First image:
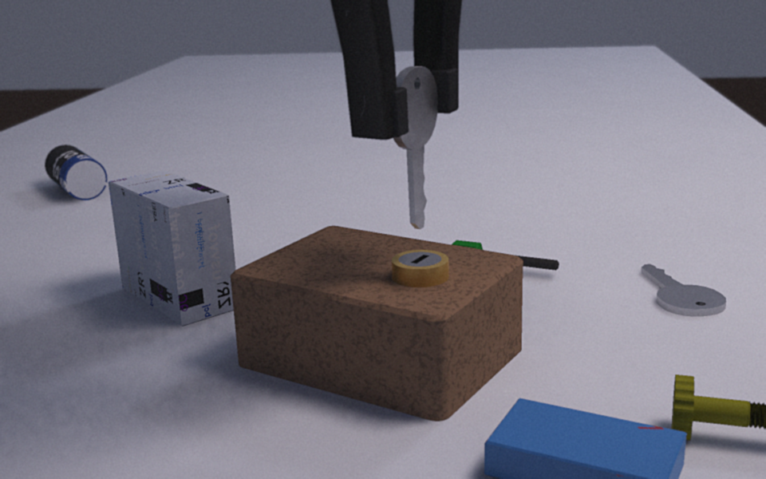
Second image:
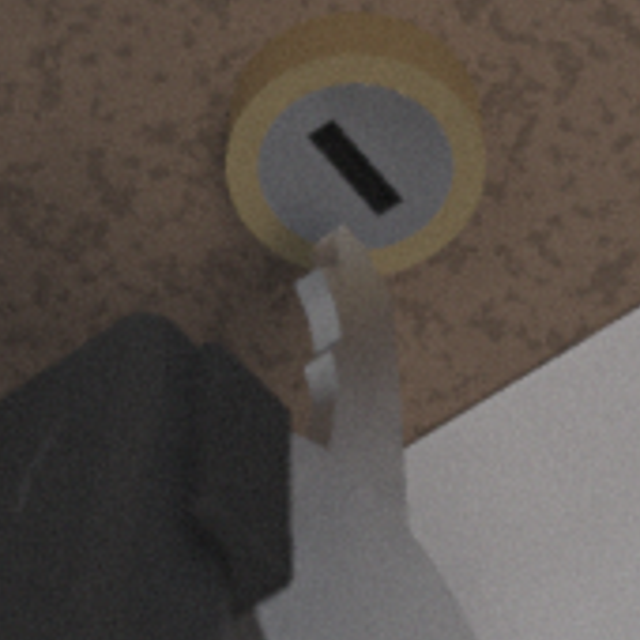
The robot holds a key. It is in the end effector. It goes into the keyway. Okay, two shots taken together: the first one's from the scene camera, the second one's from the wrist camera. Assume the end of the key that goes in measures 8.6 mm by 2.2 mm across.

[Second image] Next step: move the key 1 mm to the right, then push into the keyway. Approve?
Yes. It's already straight, so go ahead.
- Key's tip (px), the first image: [419, 227]
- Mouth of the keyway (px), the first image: [420, 259]
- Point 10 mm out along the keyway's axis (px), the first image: [419, 231]
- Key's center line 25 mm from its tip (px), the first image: [416, 155]
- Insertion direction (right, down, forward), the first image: [0.04, 0.95, 0.32]
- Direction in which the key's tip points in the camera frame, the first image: [0.06, 0.94, 0.35]
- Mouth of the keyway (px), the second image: [355, 168]
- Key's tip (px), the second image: [342, 243]
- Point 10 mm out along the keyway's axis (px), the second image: [357, 242]
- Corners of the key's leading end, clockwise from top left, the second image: [319, 239], [343, 224], [365, 247], [341, 263]
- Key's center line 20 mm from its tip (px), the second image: [350, 424]
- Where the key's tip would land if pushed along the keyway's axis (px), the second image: [341, 163]
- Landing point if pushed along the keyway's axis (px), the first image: [420, 258]
